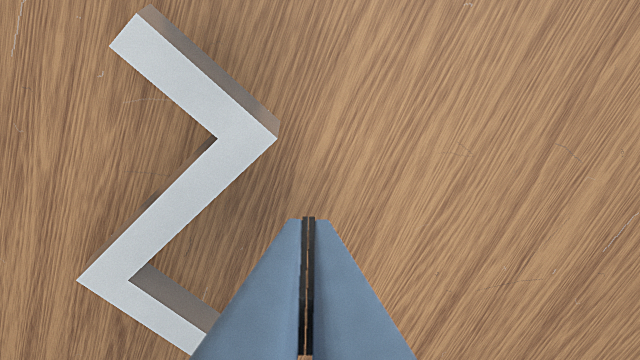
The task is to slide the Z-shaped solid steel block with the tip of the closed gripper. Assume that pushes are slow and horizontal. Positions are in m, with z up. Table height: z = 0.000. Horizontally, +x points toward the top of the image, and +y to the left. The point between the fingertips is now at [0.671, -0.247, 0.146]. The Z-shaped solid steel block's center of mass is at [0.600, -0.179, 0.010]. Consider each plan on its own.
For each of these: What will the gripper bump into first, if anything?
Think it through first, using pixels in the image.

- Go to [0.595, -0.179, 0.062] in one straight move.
Path of the gripper's tip: [307, 242] to [148, 276]
Height above the table: 0.146 m to 0.062 m
Nothing is in the way.
Answer: Nothing

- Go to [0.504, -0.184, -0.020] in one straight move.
Path of the gripper's tip: [307, 242] to [213, 310]
Height above the table: 0.146 m to -0.020 m
After 0.203 m, a finger hits the Z-shaped solid steel block at [204, 332].
Answer: The Z-shaped solid steel block
